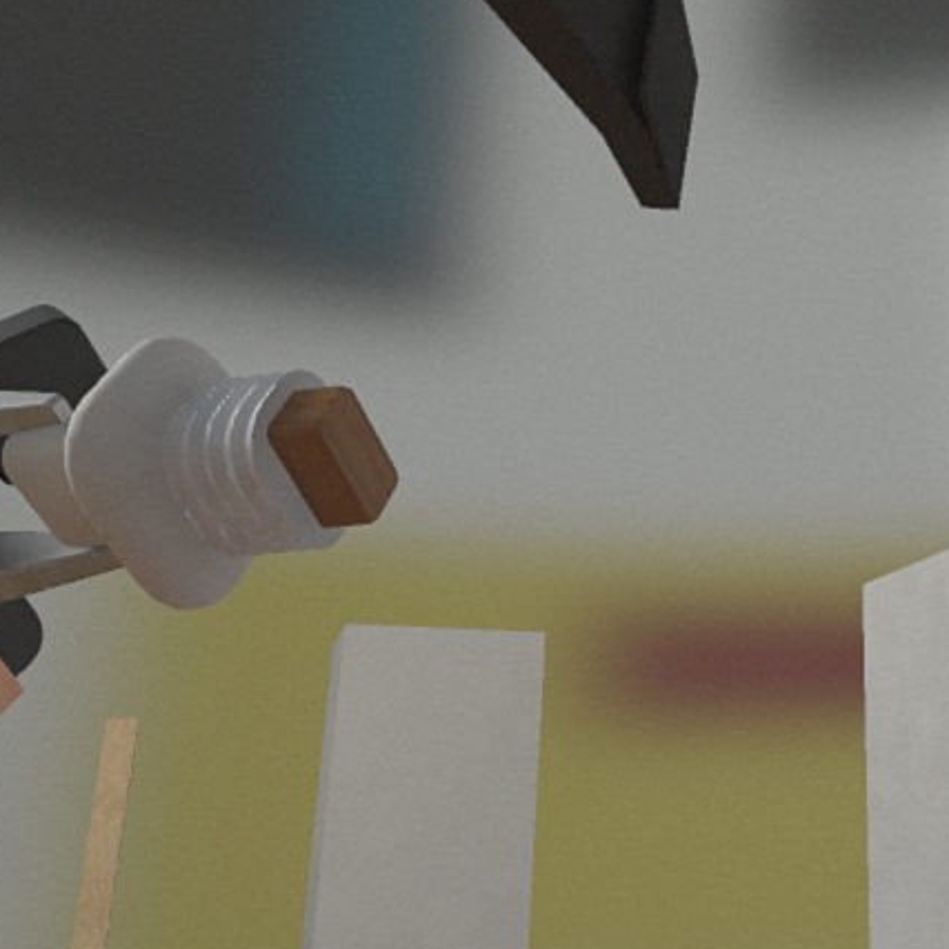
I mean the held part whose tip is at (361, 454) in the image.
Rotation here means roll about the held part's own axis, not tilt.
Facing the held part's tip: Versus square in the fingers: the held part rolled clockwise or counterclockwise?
Counterclockwise
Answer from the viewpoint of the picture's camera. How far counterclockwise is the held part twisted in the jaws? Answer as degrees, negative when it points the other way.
7
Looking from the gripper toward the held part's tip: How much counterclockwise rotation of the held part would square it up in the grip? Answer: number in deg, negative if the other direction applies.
7
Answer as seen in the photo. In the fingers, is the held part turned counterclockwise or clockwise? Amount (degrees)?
7 degrees counterclockwise
